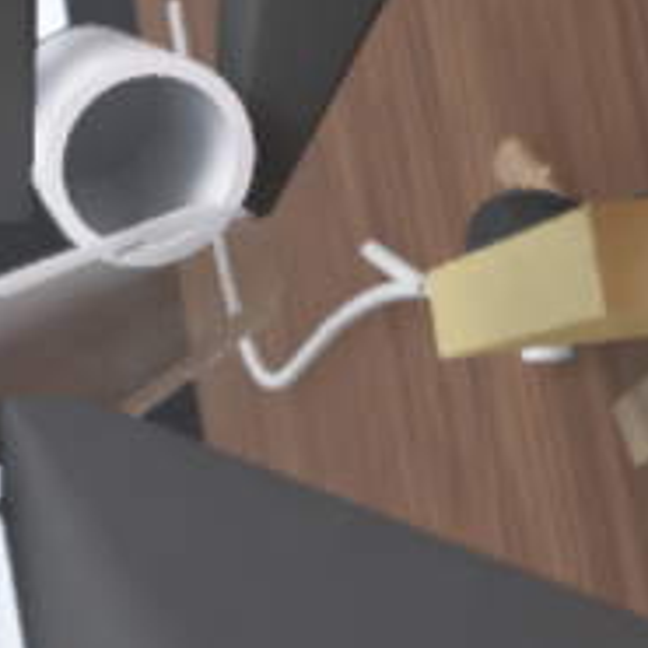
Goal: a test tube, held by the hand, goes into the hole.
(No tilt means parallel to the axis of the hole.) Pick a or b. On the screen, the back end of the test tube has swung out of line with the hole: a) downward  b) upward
b
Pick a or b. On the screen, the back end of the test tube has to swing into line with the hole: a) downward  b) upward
a
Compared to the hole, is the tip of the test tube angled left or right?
Right.
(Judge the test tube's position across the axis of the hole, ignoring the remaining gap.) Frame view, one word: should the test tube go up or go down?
up
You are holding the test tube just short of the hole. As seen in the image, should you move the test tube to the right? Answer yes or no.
No
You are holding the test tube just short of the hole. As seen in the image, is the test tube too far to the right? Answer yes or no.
Yes
